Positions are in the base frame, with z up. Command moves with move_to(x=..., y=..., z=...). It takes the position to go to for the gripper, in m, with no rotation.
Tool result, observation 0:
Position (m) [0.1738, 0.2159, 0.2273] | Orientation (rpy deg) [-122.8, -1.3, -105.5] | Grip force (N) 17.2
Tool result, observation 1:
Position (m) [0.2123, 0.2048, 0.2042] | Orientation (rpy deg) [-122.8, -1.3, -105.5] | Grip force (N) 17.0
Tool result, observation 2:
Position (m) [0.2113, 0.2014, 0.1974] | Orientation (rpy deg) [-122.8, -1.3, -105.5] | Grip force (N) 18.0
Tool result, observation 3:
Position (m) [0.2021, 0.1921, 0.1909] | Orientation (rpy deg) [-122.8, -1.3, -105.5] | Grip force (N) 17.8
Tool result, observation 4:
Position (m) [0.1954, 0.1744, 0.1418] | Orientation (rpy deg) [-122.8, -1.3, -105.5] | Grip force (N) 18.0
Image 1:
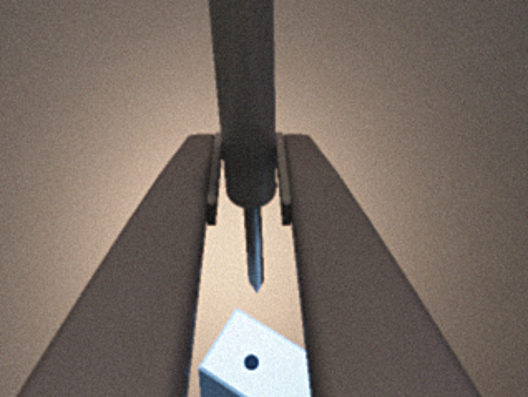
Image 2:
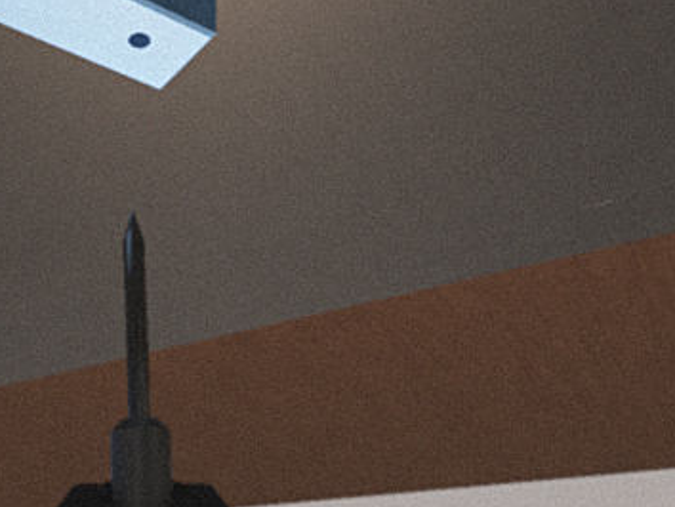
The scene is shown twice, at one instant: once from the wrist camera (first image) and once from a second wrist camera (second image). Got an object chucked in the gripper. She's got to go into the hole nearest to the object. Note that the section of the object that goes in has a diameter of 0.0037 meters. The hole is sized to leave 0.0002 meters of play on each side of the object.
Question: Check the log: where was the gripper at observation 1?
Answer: [0.2123, 0.2048, 0.2042]
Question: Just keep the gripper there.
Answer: move_to(x=0.1954, y=0.1744, z=0.1418)
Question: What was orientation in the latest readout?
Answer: [-122.8, -1.3, -105.5]
